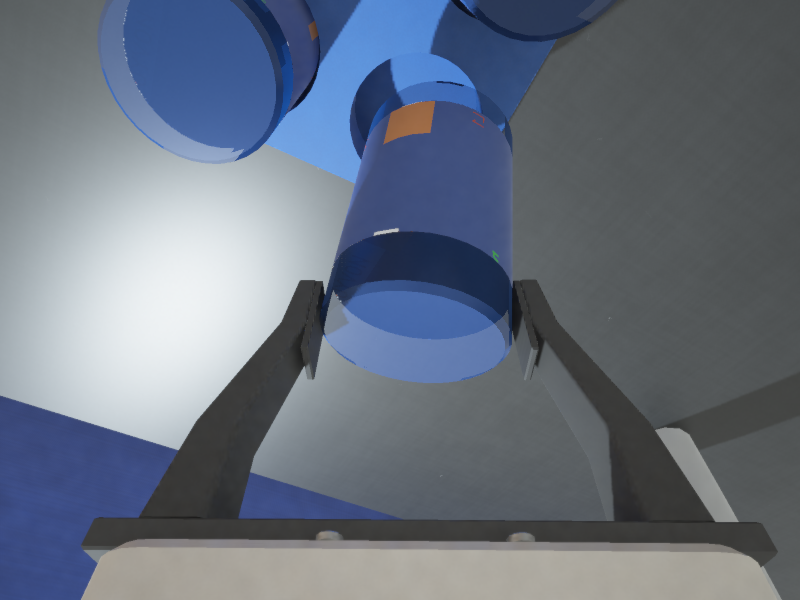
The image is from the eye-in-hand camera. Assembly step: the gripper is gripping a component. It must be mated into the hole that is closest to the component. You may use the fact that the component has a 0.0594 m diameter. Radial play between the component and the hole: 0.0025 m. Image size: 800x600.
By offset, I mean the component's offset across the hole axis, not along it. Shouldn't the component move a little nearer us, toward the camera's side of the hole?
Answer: No

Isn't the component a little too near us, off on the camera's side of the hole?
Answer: Yes

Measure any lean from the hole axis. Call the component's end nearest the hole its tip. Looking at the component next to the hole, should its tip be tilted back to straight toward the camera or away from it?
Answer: Its tip should be tilted back away from the camera.

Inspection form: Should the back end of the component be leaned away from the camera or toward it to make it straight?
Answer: The back end should be leaned 18° toward the camera.

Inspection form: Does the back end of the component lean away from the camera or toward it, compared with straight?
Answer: The back end leans 18° away from the camera.

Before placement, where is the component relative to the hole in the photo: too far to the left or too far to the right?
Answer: It's too far to the right.

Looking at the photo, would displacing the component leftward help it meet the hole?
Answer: Yes

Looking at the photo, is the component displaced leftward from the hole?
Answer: No

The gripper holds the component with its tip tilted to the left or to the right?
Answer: The tip is tilted to the right.
